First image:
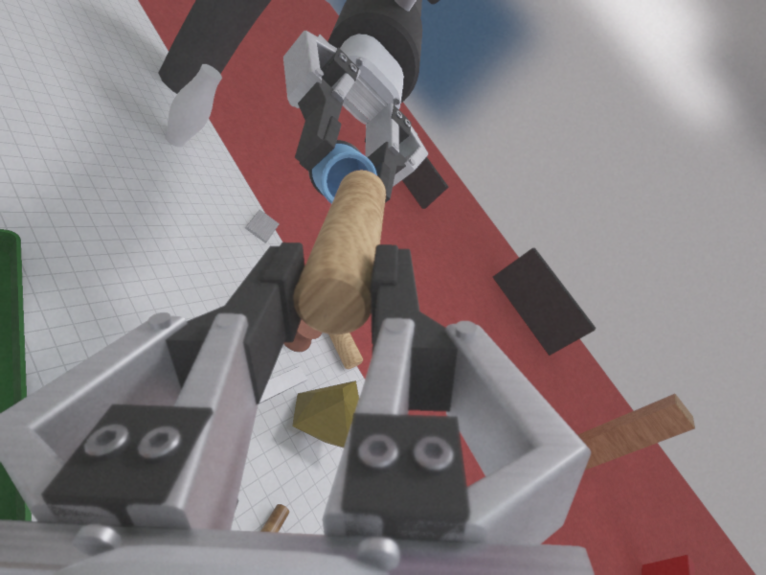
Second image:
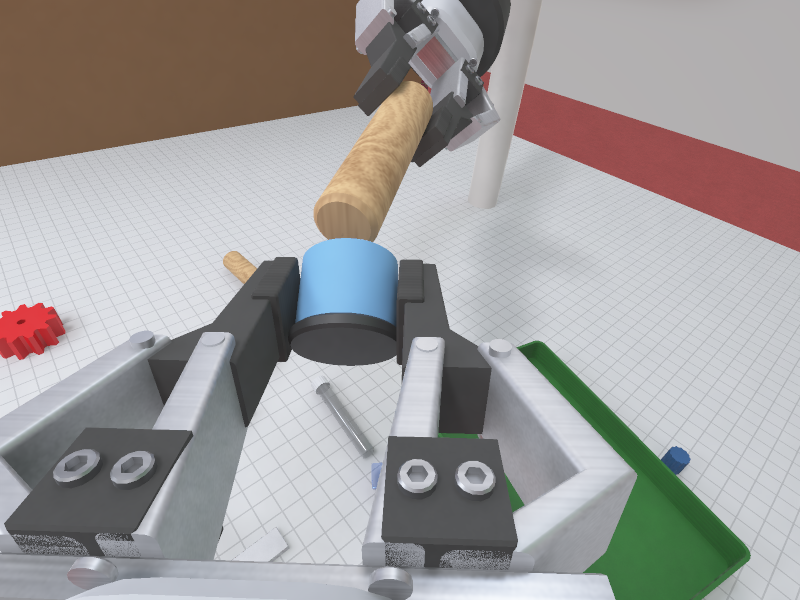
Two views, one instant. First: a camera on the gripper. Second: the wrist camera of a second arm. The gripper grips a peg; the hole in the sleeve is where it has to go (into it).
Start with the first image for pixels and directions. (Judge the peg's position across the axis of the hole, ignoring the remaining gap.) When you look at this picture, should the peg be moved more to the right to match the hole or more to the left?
left
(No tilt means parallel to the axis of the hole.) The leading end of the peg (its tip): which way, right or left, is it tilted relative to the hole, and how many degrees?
Right, 22°
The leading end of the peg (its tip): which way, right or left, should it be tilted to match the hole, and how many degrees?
Left, 22°
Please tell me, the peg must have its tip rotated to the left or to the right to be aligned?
To the left.
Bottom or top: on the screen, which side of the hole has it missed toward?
bottom
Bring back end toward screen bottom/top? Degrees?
Toward screen top, 3°
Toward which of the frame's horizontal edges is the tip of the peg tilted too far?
Toward the top edge
